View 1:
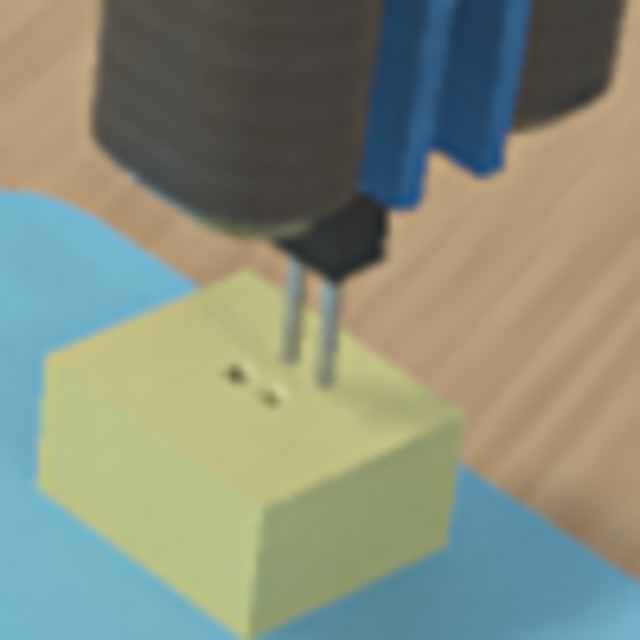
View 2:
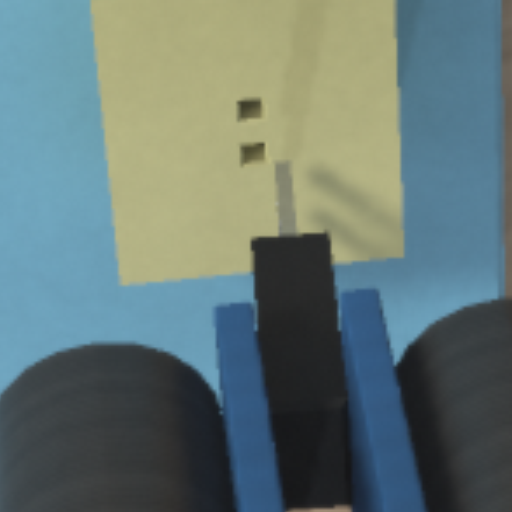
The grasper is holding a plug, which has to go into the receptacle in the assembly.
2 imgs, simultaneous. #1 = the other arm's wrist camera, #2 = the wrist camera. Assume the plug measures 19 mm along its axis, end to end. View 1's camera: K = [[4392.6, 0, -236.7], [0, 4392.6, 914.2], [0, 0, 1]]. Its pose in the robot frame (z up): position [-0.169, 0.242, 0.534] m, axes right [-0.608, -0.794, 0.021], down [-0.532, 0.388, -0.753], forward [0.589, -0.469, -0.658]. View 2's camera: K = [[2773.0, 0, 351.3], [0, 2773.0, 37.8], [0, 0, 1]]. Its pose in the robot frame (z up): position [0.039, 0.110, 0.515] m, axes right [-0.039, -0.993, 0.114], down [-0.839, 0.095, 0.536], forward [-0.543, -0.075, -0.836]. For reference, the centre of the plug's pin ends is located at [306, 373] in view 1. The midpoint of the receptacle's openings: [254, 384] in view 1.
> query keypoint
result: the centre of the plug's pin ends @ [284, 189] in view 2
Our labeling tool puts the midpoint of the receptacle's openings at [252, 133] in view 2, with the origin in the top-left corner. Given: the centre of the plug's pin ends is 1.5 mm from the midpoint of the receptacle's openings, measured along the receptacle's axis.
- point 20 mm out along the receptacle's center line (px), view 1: [293, 41]
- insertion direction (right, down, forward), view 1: [-0.02, 0.75, 0.66]
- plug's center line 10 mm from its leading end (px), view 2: [296, 320]
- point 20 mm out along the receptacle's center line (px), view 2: [293, 403]
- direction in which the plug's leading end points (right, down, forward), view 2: [-0.08, -0.54, 0.84]
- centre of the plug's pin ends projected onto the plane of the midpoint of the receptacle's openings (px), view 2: [281, 170]
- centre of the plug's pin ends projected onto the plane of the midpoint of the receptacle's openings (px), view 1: [303, 398]

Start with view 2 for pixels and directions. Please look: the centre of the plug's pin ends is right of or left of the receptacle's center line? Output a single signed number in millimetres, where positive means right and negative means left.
+1.1

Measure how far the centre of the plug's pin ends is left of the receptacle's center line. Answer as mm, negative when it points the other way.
-1.1

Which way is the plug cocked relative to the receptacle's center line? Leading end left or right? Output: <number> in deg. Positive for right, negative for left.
+2.2

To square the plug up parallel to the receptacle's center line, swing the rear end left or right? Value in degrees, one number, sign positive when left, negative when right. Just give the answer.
-2.2

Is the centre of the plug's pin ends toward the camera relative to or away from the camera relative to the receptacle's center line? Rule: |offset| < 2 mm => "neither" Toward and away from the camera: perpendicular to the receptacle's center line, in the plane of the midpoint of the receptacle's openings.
away
